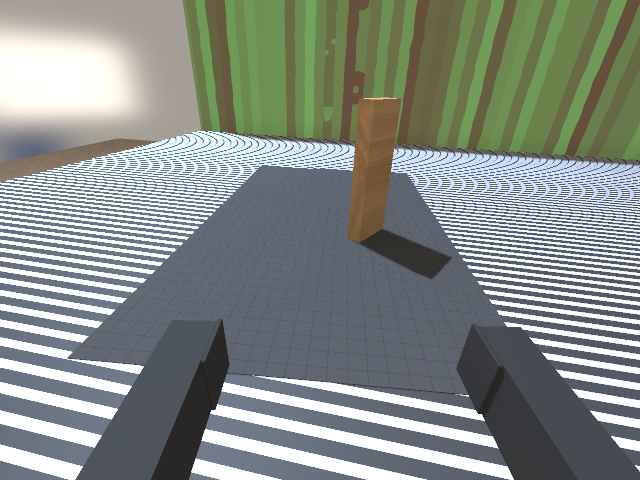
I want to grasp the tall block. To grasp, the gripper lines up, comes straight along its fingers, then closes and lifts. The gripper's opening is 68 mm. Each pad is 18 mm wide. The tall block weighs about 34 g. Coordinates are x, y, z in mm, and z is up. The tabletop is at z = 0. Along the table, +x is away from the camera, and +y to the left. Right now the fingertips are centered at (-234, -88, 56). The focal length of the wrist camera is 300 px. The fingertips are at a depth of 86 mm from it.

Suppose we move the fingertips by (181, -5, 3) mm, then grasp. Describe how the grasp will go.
A finger hits the tall block on the way in.

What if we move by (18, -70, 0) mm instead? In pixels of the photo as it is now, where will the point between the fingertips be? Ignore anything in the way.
(546, 309)
